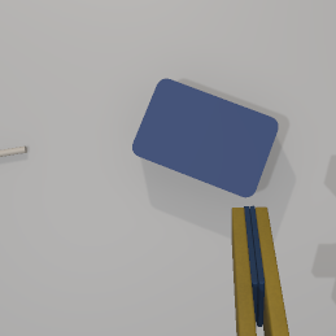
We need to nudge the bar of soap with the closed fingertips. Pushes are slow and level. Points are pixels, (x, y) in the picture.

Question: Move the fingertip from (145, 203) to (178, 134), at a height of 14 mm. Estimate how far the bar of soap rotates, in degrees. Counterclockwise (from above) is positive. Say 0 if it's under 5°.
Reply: -25
